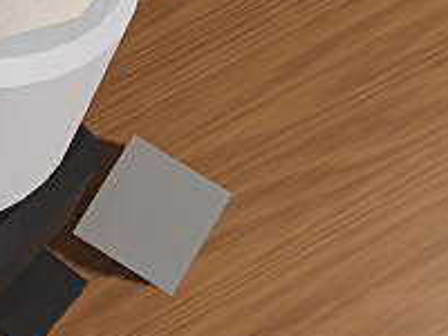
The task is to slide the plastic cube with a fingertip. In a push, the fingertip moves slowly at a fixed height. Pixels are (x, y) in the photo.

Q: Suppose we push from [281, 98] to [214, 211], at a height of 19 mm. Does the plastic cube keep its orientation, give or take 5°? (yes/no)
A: no
